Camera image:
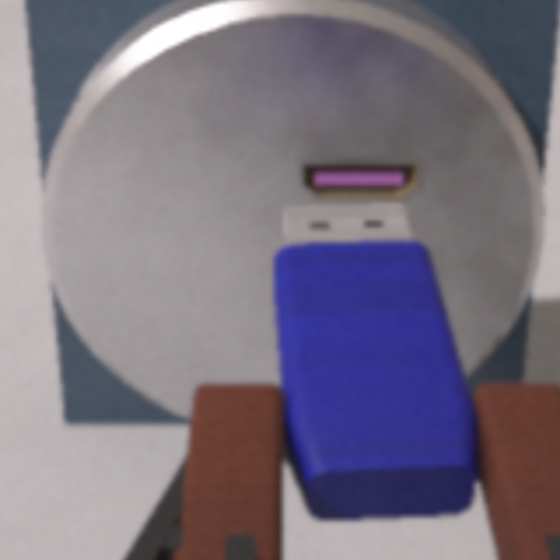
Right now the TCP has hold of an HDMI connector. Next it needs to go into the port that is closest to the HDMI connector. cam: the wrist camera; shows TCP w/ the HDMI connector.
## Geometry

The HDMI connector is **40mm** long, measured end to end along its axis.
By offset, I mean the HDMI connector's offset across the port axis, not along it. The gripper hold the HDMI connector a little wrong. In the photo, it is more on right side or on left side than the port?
Left side
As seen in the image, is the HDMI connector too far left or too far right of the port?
Too far left
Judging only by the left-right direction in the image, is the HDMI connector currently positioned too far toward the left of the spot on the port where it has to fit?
Yes
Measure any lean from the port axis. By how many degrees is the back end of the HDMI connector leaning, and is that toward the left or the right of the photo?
2.3°, toward the right.
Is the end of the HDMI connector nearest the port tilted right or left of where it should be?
left
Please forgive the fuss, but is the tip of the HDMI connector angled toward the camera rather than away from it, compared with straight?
Yes
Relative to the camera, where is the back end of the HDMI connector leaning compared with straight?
Away from the camera
